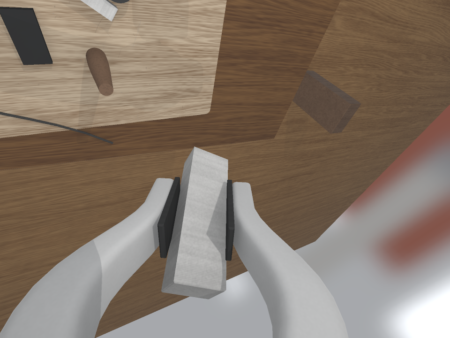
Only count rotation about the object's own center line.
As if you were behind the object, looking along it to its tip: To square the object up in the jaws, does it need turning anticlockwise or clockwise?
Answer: Anticlockwise
